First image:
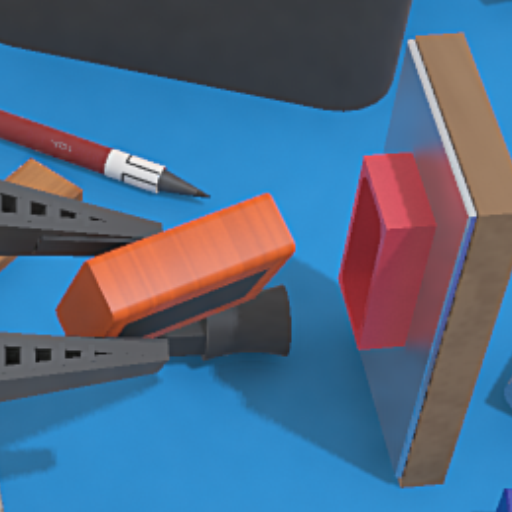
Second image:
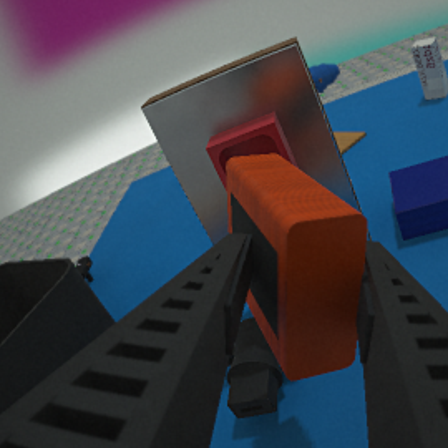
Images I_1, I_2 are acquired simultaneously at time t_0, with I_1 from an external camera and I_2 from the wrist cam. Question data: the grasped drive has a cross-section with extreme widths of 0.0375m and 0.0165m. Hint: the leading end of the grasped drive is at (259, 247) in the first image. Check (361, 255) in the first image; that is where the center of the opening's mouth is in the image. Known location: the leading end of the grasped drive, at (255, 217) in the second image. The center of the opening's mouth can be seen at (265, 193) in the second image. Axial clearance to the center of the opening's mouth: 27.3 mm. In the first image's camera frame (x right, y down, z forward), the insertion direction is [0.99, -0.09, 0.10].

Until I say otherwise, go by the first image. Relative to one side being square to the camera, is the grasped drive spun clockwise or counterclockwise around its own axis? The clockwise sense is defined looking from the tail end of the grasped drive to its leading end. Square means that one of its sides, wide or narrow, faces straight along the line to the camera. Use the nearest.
Counterclockwise
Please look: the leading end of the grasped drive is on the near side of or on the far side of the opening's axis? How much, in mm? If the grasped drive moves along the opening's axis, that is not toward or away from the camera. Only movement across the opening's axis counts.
Near side, 5 mm
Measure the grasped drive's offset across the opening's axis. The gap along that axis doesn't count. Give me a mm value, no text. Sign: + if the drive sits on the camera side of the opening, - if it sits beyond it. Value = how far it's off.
5
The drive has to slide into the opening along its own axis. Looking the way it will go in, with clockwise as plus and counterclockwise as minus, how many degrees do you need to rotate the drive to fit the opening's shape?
-23°
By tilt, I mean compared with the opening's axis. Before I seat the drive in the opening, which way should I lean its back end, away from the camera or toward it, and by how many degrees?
Away from the camera, by 14 degrees.
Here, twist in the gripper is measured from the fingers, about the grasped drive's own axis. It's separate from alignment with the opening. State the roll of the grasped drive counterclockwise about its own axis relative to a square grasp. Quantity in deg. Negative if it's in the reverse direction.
2
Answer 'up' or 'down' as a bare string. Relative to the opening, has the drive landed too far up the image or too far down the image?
up
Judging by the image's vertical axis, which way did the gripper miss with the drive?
Up
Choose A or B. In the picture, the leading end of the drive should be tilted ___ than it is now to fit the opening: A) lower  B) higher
A
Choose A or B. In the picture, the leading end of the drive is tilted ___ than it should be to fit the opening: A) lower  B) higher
B
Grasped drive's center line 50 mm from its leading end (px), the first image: (85, 314)
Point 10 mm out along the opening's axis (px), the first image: (323, 258)
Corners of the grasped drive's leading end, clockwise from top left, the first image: (268, 189), (297, 249), (251, 301), (224, 245)
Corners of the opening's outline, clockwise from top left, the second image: (214, 152), (270, 130), (313, 230), (261, 247)
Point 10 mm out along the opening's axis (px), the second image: (264, 206)
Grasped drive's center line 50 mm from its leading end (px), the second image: (324, 303)
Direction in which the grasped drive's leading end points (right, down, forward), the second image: [-0.33, -0.31, 0.89]
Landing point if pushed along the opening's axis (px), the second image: (259, 178)
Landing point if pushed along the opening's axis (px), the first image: (364, 239)
